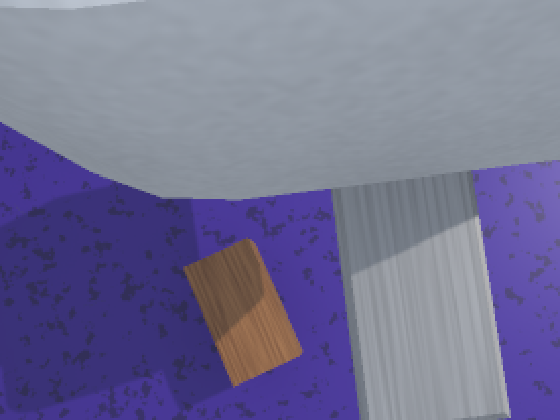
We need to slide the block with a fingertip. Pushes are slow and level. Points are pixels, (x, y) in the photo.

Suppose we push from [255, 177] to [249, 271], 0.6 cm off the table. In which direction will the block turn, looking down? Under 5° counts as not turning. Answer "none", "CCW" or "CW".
none
